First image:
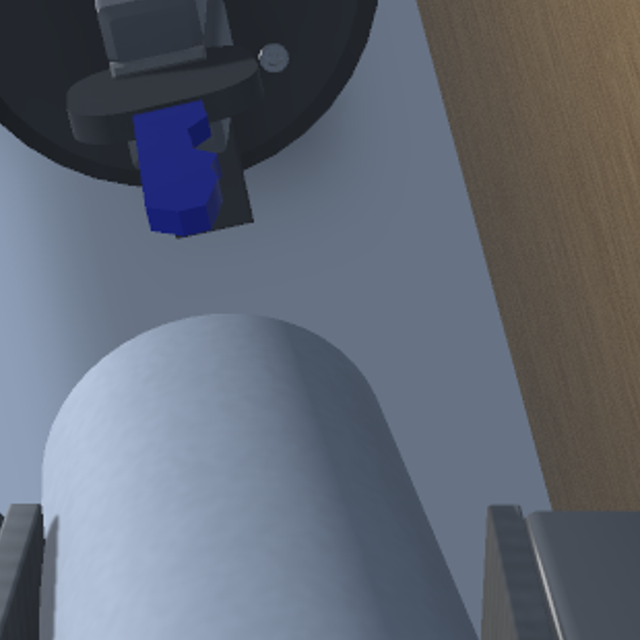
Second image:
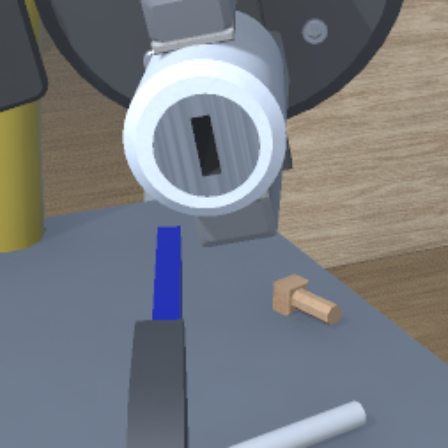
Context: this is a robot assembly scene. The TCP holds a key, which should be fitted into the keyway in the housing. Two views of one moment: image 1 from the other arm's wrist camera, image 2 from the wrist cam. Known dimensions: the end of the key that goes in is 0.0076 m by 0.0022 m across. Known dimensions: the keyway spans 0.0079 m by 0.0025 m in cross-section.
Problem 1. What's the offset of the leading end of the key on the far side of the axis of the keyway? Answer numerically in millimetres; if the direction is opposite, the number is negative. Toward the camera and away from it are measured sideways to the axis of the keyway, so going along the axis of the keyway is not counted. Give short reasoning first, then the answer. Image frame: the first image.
The first image: tip at (194, 220), keyway at (221, 454)
The second image: tip at (170, 250), keyway at (206, 145)
Let g be the gap along the axis, d the offset away from the first image's camera, and s the offset to the right in the first image
s ≈ 1.7 mm
In the first image it looks 18.7 mm out along the axis: 0.57 g - 0.82 d + 0.01 s = 18.7
In the second image it looks -1.6 mm across the axis (right is positive): 0.98 d + 0.21 s = -1.6
Solving: g = 29.9 mm, d = -2.0 mm
Answer: -2.0
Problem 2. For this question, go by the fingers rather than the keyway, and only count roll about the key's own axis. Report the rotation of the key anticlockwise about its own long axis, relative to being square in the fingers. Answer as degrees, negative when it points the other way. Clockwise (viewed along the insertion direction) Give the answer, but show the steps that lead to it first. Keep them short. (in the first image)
Across its tip, its midline runs from (181, 223) to (208, 217)
Square in the fingers, that would run from (181, 223) to (208, 217)
So it's rolled about 0°
Answer: 0
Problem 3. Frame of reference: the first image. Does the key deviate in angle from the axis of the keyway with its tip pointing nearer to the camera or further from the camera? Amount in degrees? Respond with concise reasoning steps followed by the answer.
Tip at (194, 220)
50 mm back along its center line: (160, 77)
If it were straight, that would be at (153, 47)
The difference has a component of 30.2 px further from the camera
At about 8.06 px/mm, that's 30.2 / 8.06 = 3.7 mm
Its tail end leans asin(3.7 / 50) = 4° that way, so its tip points nearer to the camera
Answer: 4° nearer
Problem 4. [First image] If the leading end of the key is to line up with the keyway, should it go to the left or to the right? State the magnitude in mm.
1.7 mm left
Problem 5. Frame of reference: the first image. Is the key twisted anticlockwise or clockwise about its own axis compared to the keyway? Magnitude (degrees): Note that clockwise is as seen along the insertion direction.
10° clockwise
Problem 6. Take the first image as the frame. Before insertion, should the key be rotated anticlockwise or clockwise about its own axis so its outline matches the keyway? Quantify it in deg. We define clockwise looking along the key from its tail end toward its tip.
10° anticlockwise
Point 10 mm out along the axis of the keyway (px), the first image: (204, 371)
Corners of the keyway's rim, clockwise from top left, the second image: (190, 118), (209, 114), (221, 173), (202, 176)
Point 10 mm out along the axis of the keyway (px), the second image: (201, 171)
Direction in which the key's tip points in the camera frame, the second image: [0.00, -0.28, 0.96]
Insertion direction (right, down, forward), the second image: [0.08, -0.28, 0.96]
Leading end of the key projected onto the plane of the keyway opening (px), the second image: (190, 158)
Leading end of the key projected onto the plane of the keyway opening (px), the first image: (242, 420)
